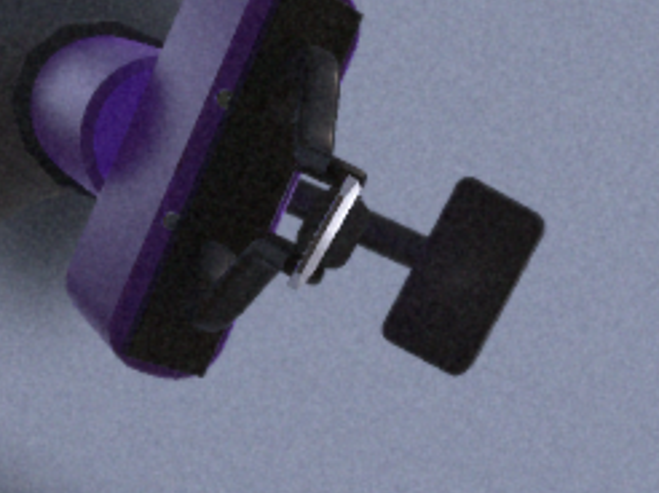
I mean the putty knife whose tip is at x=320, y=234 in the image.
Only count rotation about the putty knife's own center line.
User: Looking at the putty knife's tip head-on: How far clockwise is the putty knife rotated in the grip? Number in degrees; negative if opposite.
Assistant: 5
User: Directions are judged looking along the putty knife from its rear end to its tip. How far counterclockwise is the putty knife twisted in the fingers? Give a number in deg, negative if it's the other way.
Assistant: 5
